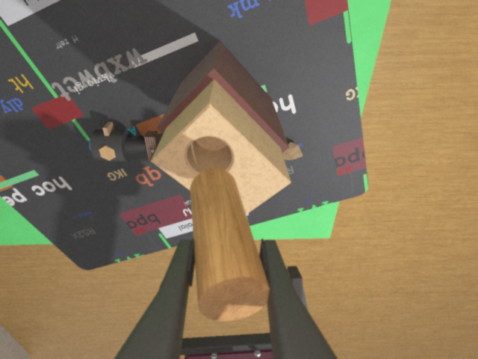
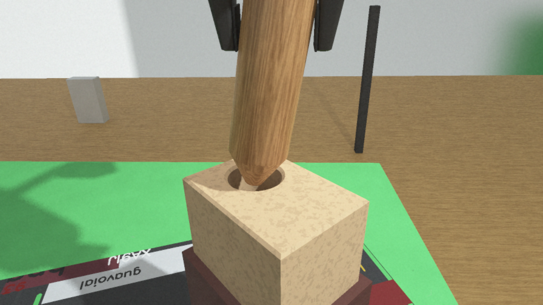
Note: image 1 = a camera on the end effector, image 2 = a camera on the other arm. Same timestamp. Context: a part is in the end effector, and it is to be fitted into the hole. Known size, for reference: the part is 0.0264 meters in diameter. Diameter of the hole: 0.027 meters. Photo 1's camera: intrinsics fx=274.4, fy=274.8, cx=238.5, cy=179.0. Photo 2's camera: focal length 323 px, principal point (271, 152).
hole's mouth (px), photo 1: (209, 157)
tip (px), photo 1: (210, 173)
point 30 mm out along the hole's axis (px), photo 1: (205, 187)
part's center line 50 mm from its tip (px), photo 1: (221, 231)
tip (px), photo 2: (253, 181)
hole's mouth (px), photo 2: (254, 174)
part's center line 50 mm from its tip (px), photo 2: (269, 73)
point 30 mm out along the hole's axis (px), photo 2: (252, 117)
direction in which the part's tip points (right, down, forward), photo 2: [-0.15, 0.89, 0.44]
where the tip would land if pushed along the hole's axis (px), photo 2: (253, 185)
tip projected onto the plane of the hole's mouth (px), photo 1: (211, 171)
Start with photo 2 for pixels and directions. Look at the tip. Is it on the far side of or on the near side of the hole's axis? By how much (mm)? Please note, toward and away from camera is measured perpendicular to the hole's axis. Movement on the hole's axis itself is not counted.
near side, 9.7 mm
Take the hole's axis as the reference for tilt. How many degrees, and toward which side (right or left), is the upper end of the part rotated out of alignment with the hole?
9° to the right
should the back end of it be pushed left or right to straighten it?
left
